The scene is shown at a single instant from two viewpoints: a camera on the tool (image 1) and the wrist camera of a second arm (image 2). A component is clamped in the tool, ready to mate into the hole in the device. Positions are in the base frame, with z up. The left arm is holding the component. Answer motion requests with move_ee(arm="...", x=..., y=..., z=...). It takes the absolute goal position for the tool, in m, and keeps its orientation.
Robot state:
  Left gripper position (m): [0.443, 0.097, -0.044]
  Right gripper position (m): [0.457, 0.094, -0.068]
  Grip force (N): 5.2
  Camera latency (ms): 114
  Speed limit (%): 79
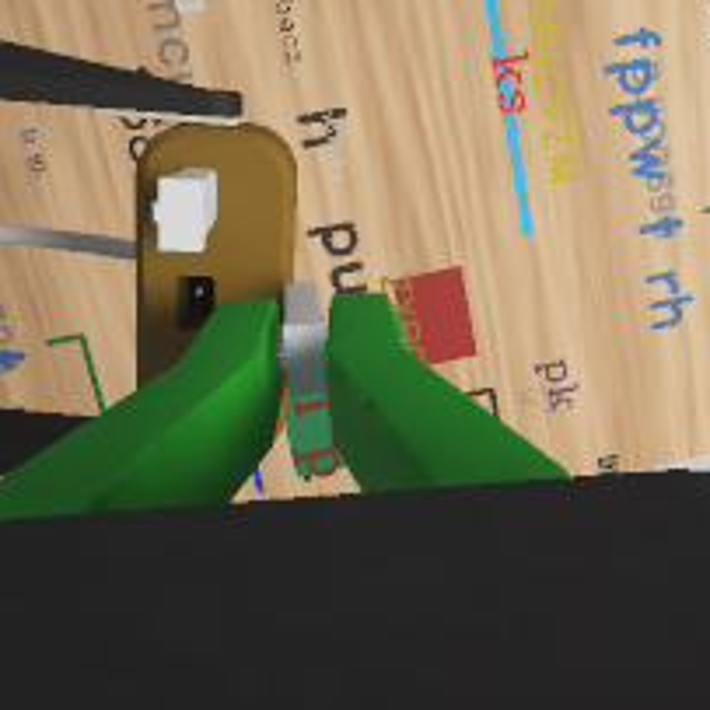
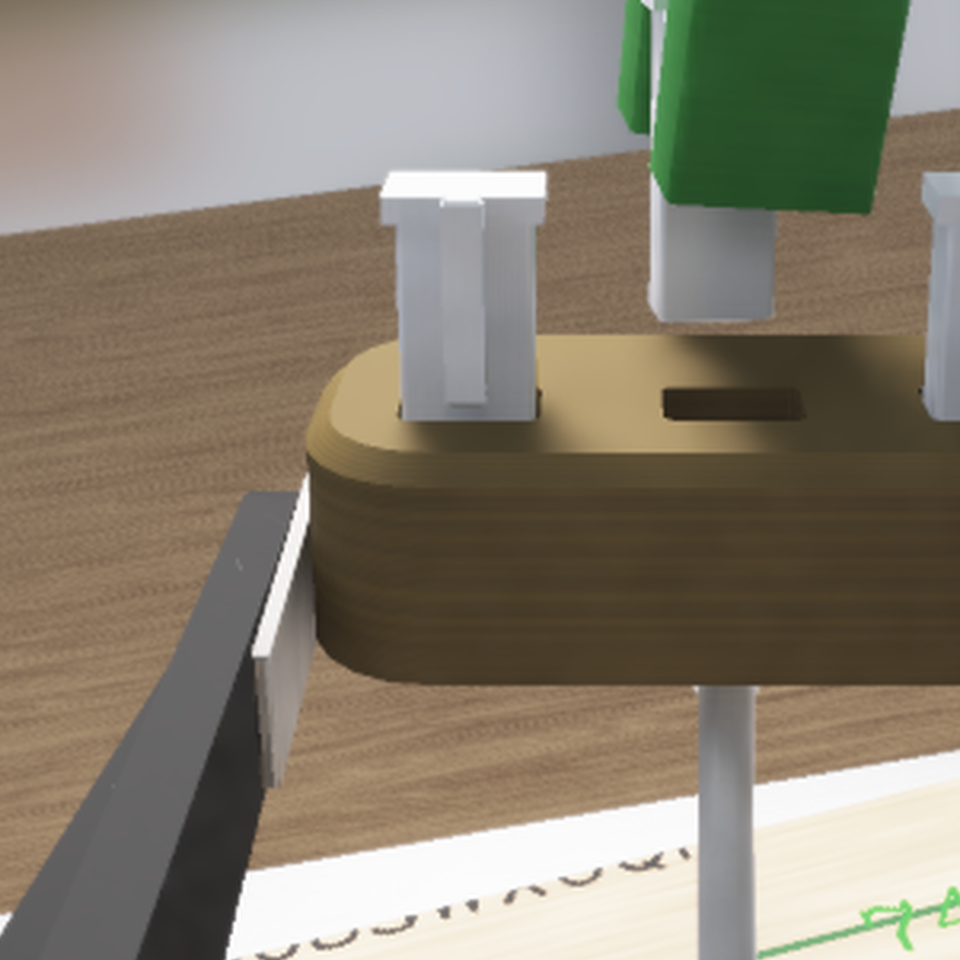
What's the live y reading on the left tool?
0.097
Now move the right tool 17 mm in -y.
move_ee(arm="right", x=0.457, y=0.077, z=-0.068)
